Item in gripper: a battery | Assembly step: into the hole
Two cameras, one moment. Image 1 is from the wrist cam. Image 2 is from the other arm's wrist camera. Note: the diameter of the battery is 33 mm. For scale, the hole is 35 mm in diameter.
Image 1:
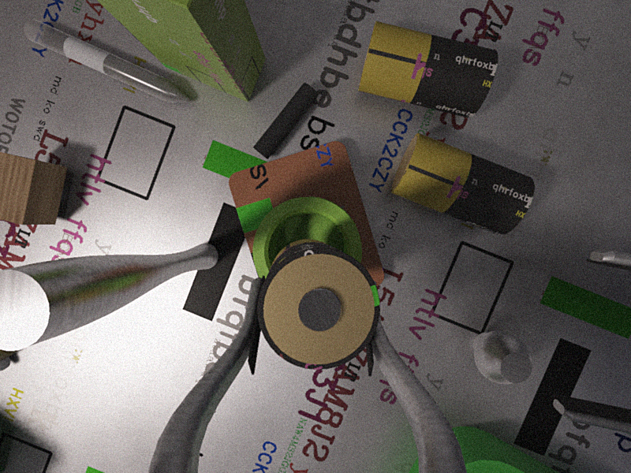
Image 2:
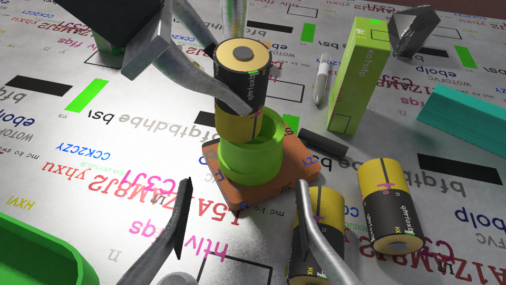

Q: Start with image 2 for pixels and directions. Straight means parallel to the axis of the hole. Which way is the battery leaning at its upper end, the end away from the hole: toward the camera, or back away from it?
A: Toward the camera
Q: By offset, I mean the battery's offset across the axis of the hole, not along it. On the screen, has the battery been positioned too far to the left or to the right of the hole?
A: It has been positioned too far to the left.
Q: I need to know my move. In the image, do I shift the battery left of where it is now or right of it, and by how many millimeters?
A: Right of it, 10.5 mm
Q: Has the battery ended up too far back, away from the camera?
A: No
